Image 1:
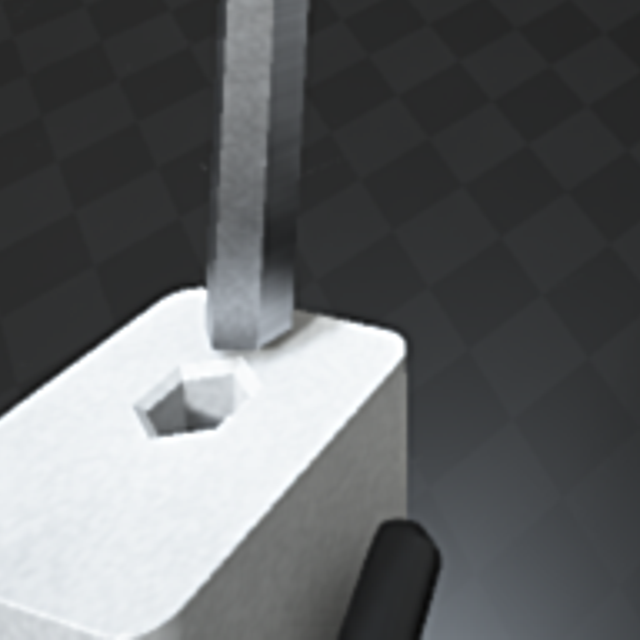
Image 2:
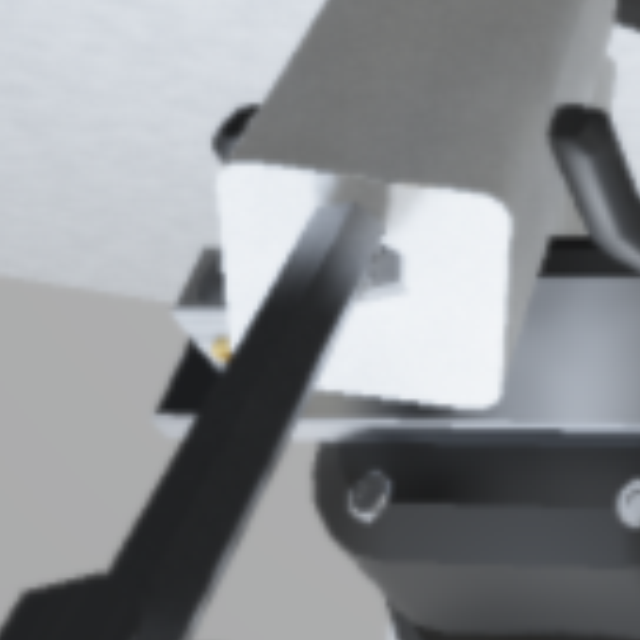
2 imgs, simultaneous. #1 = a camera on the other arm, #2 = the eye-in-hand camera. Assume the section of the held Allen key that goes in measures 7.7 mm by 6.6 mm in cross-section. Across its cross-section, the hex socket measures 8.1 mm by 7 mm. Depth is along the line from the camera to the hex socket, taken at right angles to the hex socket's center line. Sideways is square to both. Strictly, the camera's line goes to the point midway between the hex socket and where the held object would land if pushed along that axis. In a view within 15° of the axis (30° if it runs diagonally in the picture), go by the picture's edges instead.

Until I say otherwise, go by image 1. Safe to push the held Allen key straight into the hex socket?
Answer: Not yet. Swing the held Allen key's rear end 4° left and 4° to the near side, pivoting on its tip. Roll it 8° counterclockwise, as seen from its rear end. Move the held Allen key 4.1 mm left and 5.3 mm to the near side. Then push it straight in.
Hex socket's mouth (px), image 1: x=198, y=395
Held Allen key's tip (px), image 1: x=248, y=332
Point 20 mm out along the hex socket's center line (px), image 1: x=188, y=181
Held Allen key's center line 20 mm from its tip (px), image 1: x=258, y=123
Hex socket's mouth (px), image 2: x=362, y=269
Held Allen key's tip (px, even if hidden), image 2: x=349, y=228
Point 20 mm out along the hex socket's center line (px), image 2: x=271, y=469
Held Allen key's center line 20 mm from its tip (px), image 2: x=252, y=412
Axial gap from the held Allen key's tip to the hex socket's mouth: 1.1 mm
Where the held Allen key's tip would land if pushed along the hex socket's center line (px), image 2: x=353, y=219
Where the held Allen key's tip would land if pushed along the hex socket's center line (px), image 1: x=248, y=343
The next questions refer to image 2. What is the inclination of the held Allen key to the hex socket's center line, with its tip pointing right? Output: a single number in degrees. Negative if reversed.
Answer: 2
